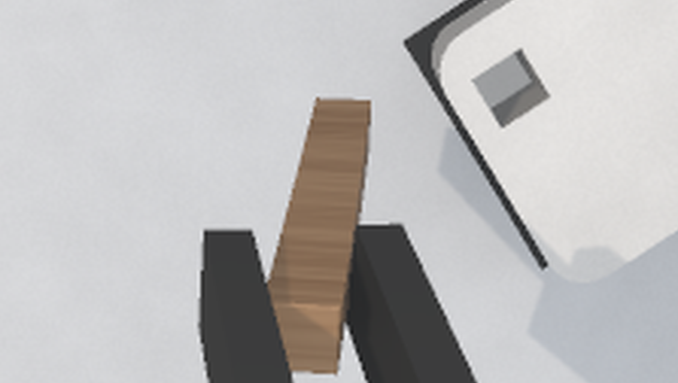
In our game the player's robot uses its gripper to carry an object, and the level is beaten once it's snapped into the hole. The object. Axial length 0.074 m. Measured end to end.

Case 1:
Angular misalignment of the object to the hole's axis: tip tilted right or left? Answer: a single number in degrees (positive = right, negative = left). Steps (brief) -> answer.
Tip at [342, 124]
50 mm back along its center line: [318, 251]
If it were straight, that would be at [333, 171]
The difference has a component of 13.6 px left
At about 7.62 px/mm, that's 13.6 / 7.62 = 1.8 mm
Its rear end leans asin(1.8 / 50) = 2° that way, so its tip points right
Final answer: 2
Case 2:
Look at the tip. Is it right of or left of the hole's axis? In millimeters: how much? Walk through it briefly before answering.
Tip at [342, 124], hole at [511, 88]
Gap along the axis ≈ 13.3 mm
Pushed straight in, it lands at [344, 115]
Its miss has a component of 166.8 px left
Scale that way ≈ 5.67 px/mm
Offset = 166.8 / 5.67 = 29.4 mm
Final answer: 29.4 mm left
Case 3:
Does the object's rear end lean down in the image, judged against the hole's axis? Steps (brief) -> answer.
Tip at [342, 124]
50 mm back along its center line: [318, 251]
If it were straight, that would be at [333, 171]
The difference has a component of 82.3 px down in the image
At about 7.46 px/mm, that's 82.3 / 7.46 = 11.0 mm
Its rear end leans asin(11.0 / 50) = 13° that way, so its tip points up in the image
Final answer: Yes
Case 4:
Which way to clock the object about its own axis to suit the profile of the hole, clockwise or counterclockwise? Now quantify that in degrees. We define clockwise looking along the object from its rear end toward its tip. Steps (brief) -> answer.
Across its tip, its midline runs from [315, 123] to [370, 125]
Matched to the hole, that would run from [319, 138] to [366, 110]
So it's rolled about 34° clockwise
Final answer: 34° counterclockwise
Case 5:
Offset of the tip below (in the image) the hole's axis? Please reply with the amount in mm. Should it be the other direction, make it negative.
4.5
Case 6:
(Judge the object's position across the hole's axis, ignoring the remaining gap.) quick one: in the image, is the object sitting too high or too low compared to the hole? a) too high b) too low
b
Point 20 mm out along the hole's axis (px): [523, 100]
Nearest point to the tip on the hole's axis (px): [519, 96]
